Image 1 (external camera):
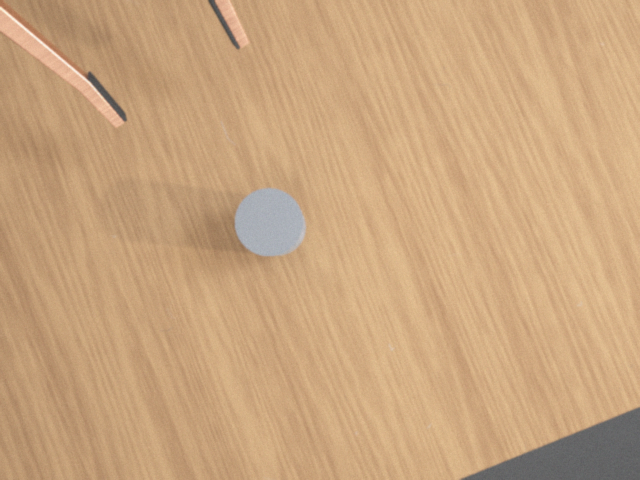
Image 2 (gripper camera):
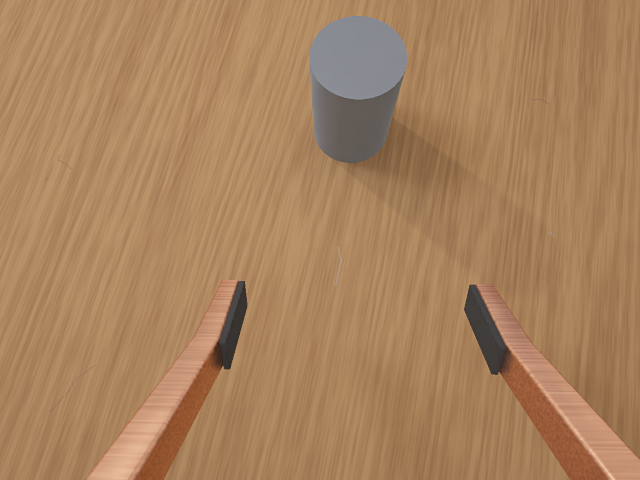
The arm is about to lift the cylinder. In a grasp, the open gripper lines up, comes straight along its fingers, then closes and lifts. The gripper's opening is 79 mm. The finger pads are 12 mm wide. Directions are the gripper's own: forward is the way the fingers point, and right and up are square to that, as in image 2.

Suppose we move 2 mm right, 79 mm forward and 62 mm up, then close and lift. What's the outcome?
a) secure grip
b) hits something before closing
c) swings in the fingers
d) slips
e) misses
a

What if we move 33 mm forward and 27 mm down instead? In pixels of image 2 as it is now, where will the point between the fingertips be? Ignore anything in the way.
(349, 297)

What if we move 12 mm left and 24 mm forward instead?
(324, 259)

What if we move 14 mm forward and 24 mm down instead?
(351, 319)

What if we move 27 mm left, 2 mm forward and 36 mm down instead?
(284, 361)

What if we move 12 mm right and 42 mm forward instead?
(378, 237)

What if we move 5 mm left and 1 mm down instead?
(340, 297)

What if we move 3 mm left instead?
(348, 294)

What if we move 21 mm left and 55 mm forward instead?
(304, 223)
